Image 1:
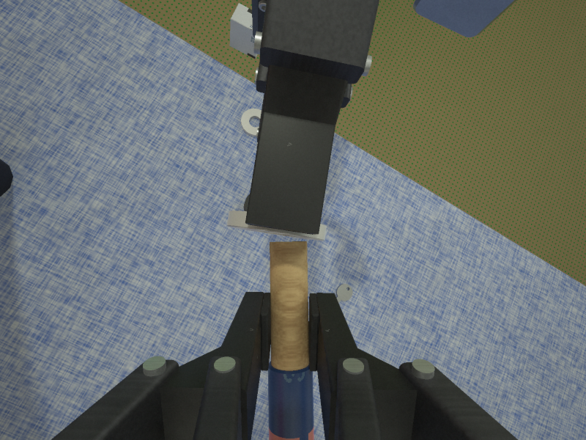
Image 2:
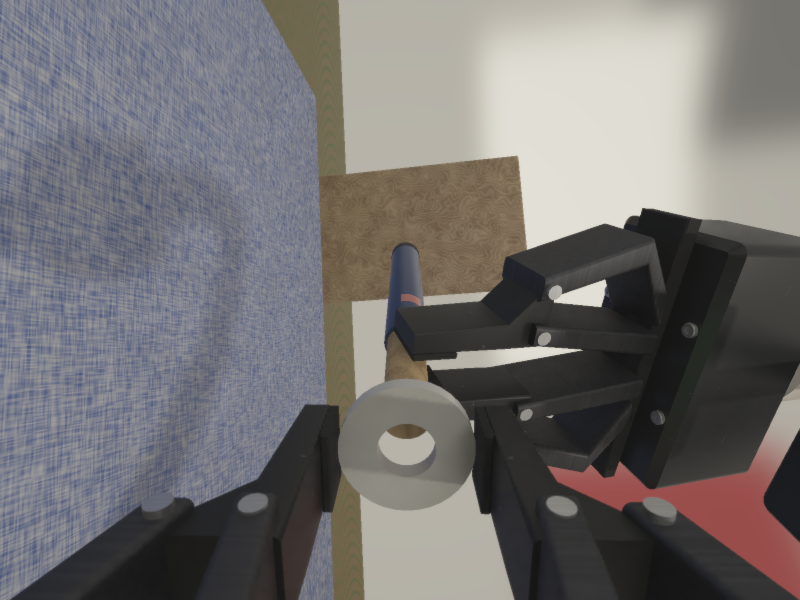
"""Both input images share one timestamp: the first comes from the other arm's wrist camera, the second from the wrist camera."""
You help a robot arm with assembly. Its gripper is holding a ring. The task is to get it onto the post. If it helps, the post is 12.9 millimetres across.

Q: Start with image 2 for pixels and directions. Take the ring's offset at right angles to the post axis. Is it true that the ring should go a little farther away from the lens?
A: No

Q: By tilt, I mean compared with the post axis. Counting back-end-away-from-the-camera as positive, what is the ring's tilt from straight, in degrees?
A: -10 degrees

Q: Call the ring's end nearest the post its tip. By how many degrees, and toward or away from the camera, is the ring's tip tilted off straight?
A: 10 degrees, away from the camera.
